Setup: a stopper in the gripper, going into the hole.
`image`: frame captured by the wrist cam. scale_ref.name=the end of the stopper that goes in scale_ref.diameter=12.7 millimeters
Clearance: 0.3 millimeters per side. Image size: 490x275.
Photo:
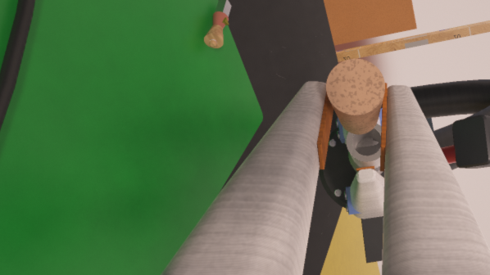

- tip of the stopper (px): (358, 115)
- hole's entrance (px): (367, 141)
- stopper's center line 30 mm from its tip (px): (355, 87)
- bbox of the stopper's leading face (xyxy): [339, 96, 378, 134]
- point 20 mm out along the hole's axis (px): (365, 133)
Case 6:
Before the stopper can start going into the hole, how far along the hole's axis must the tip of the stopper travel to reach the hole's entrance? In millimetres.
Can't tell exactly from nearly end-on: probably 59 to 79 mm. A side view would settle it.
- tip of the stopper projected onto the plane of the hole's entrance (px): (365, 145)
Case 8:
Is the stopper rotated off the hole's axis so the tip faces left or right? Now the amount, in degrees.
left, 1°
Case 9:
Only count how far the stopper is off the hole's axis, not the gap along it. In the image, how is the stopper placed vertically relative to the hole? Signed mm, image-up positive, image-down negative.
-2.0 mm
